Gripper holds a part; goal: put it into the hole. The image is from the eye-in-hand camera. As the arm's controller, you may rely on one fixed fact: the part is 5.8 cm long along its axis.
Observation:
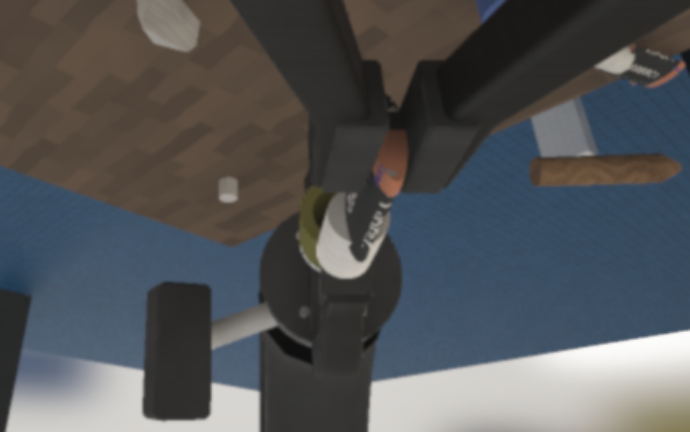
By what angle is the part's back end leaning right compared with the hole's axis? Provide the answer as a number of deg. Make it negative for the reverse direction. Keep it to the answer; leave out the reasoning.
4
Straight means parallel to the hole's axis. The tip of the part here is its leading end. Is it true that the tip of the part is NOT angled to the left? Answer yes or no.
no
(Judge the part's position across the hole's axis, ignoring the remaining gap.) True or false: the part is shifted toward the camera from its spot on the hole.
True
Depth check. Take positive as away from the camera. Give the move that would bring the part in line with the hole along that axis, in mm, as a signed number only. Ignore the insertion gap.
+15.0
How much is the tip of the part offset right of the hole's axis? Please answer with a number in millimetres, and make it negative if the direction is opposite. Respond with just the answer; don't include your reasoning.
3.0
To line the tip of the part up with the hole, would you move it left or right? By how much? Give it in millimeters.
3.0 mm left
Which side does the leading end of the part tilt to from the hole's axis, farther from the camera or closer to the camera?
Closer
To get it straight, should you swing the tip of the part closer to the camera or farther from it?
farther
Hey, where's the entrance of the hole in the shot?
[340, 211]
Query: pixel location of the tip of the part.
[343, 253]
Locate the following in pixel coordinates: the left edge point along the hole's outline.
[313, 206]
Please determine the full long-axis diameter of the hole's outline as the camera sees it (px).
56
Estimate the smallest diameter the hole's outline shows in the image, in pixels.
50
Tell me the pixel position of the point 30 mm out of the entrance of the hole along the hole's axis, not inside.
[347, 166]
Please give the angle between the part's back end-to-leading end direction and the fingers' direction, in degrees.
0
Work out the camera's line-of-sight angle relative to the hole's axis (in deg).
23
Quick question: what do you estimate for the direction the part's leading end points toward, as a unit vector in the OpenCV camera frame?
[0.00, 0.51, 0.86]
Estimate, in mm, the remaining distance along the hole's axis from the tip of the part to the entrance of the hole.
6.0 mm
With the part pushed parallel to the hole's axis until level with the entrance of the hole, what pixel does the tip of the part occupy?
[342, 260]
